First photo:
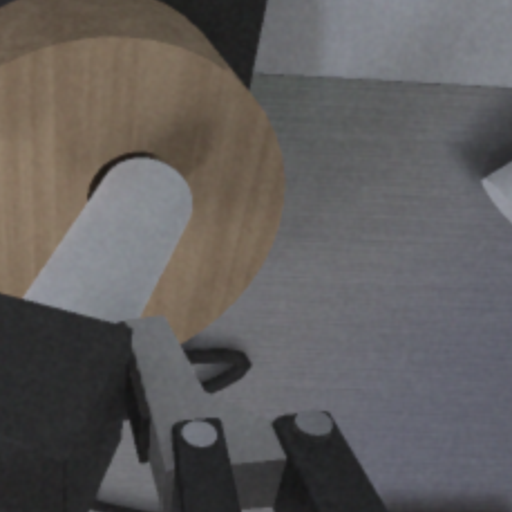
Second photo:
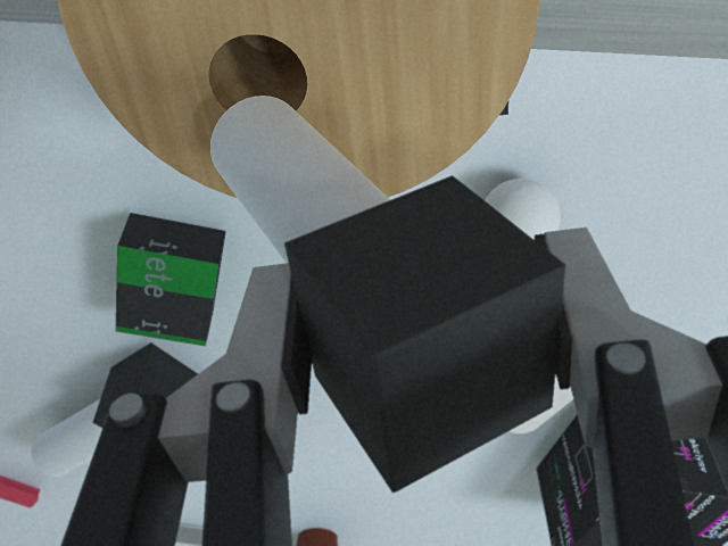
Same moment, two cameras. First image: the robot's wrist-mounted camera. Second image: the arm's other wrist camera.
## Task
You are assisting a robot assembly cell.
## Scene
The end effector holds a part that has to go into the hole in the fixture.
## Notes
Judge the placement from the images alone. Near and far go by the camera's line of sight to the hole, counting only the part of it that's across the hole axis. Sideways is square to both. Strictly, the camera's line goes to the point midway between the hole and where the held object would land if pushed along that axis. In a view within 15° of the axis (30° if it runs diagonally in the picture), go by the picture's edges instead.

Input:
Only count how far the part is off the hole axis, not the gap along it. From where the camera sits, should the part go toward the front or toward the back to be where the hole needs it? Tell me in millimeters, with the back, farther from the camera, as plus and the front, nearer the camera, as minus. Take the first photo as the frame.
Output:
+6 mm

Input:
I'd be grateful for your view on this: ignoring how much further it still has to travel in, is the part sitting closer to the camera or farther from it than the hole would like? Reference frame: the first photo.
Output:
closer

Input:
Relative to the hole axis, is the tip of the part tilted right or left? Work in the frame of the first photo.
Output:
right
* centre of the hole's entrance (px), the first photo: (131, 193)
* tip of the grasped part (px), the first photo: (145, 201)
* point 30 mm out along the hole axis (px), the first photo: (156, 261)
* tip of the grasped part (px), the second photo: (257, 142)
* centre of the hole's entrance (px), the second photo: (258, 81)
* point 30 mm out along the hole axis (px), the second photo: (241, 155)
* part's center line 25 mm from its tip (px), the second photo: (304, 194)
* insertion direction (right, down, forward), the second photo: [0.00, -0.69, 0.73]
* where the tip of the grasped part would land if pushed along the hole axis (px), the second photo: (265, 106)
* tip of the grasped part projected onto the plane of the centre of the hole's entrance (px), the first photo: (132, 169)
